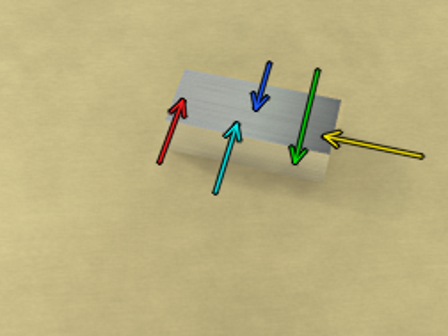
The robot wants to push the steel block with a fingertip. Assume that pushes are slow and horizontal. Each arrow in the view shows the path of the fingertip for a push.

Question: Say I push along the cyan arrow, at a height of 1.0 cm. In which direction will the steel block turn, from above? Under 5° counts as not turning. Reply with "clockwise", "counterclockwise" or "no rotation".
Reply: clockwise
